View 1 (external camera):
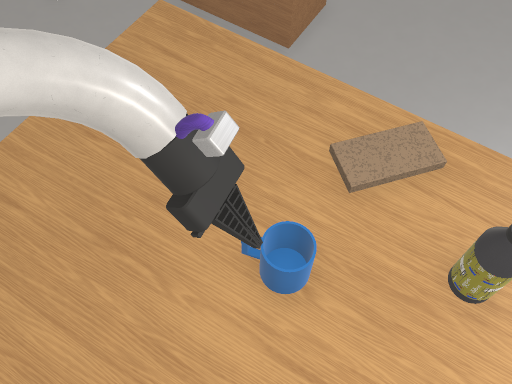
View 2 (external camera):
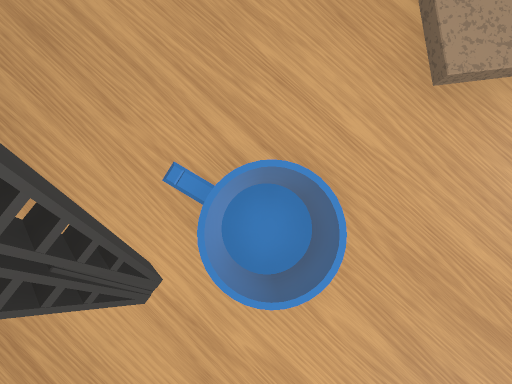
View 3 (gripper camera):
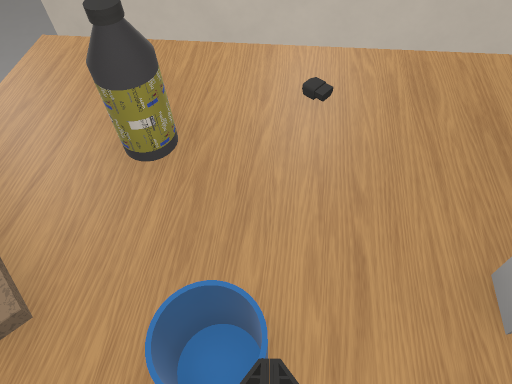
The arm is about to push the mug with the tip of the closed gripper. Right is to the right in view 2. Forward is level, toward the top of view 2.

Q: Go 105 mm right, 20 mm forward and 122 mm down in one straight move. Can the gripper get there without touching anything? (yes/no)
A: no
